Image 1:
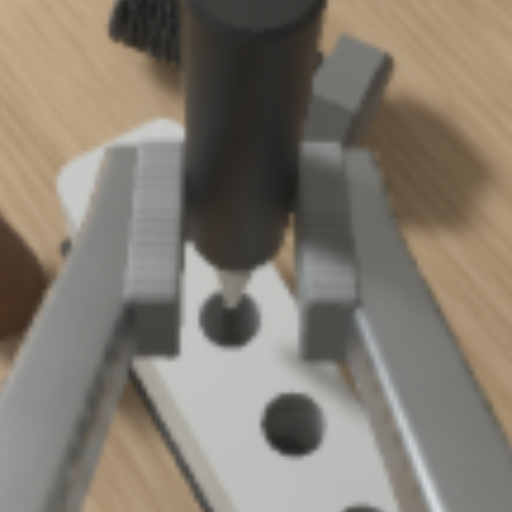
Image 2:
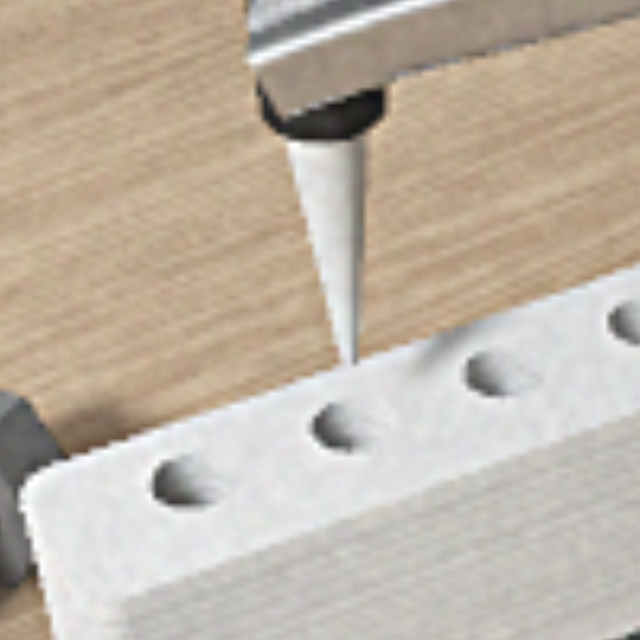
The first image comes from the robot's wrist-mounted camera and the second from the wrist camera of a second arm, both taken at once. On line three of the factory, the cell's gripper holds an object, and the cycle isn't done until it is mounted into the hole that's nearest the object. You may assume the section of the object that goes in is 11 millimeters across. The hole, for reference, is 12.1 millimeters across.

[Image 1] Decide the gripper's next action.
It's lined up and straight, so guide it straight in.
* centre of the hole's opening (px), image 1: [230, 318]
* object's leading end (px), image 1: [231, 302]
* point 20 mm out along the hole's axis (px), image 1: [232, 284]
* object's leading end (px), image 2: [350, 361]
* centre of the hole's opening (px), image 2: [354, 424]
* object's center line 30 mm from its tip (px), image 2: [330, 166]
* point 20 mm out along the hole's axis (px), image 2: [341, 304]
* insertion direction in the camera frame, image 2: [0.03, 0.71, 0.71]
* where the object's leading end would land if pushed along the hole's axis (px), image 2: [356, 424]
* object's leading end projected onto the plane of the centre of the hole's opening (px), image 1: [230, 320]
